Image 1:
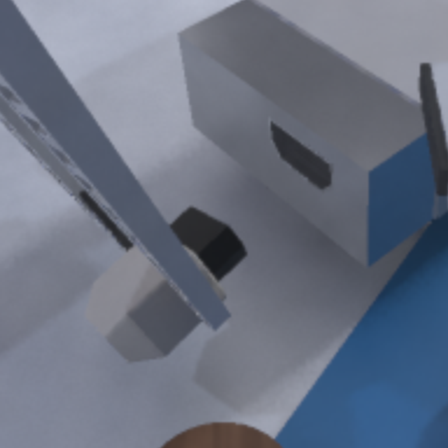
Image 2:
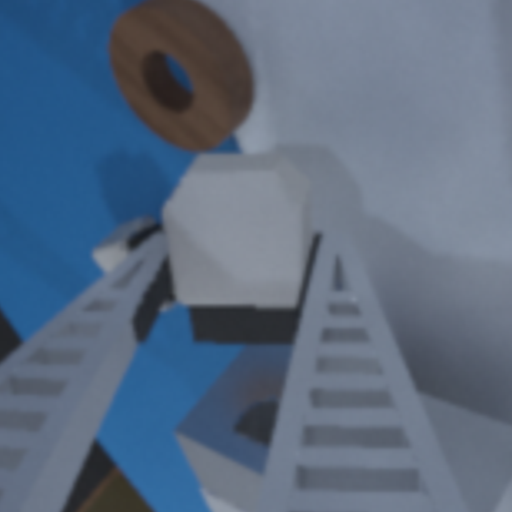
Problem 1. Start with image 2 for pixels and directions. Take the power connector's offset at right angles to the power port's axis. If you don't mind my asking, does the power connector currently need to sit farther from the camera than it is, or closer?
closer
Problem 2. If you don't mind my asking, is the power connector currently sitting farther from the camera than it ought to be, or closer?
farther
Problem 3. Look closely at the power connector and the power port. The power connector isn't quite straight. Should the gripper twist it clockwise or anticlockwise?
clockwise
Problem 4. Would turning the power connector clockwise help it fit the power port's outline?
Yes.
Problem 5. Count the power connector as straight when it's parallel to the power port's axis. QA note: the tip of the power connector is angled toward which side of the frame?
Left
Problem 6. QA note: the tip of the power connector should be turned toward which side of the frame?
Right
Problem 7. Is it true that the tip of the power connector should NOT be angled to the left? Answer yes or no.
yes
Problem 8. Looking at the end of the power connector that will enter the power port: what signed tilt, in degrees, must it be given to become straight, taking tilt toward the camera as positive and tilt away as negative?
-10.4°
